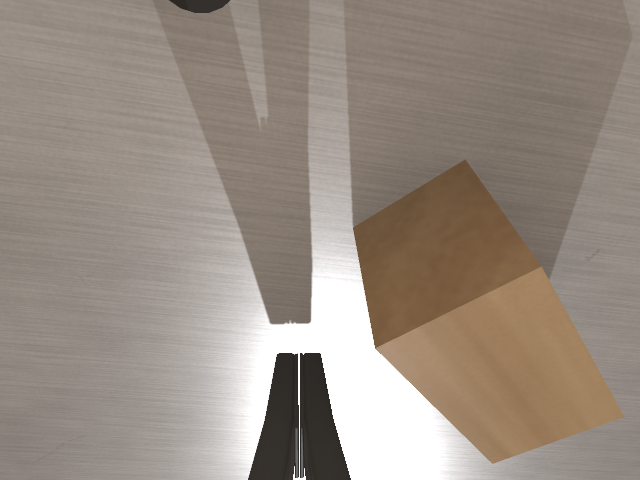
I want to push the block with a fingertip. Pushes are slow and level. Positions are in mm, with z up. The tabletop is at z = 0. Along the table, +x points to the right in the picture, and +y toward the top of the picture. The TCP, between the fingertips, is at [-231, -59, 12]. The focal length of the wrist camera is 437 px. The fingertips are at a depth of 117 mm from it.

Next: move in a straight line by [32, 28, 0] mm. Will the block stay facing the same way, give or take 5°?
No.

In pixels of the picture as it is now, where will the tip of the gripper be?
[432, 300]

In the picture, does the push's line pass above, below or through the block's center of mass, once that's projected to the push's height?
Above it
